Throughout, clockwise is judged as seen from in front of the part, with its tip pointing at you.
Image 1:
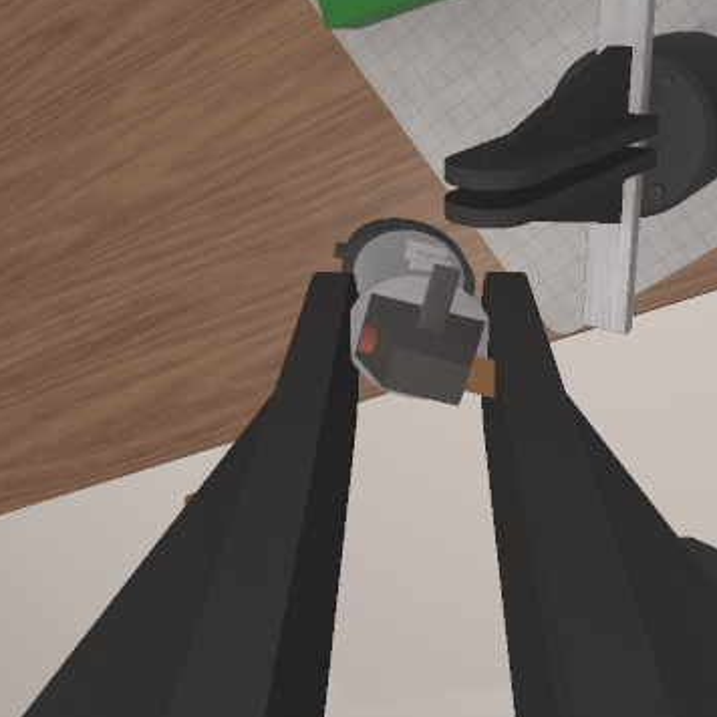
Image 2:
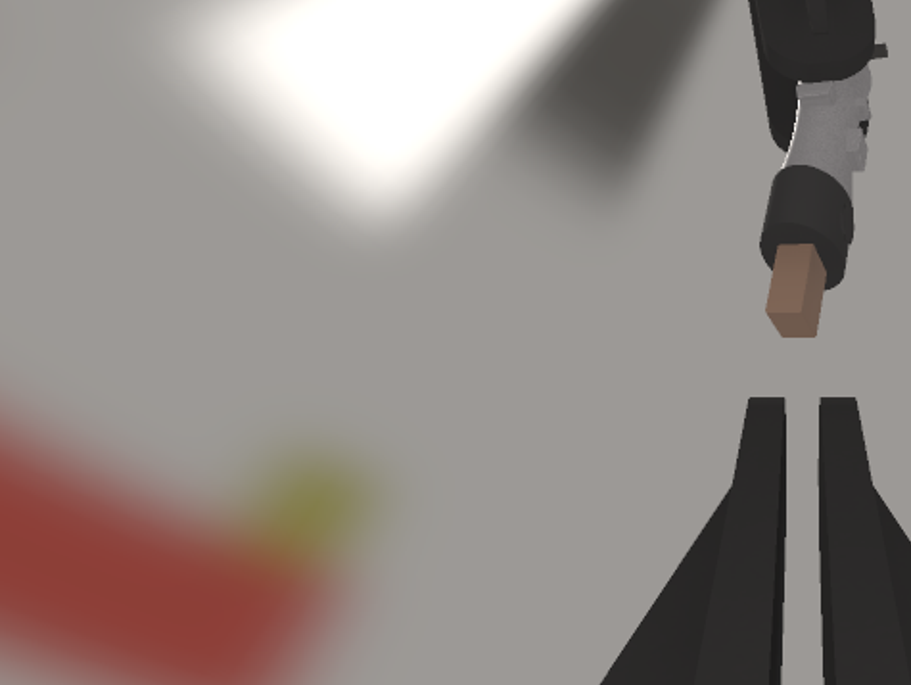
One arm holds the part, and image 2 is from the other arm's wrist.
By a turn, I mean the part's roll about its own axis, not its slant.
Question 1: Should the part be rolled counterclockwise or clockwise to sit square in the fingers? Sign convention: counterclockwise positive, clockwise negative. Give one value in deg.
-15
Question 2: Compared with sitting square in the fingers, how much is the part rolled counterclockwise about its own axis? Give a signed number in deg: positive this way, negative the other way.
+15
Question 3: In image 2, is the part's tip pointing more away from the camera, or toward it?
toward
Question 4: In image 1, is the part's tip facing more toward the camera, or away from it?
away
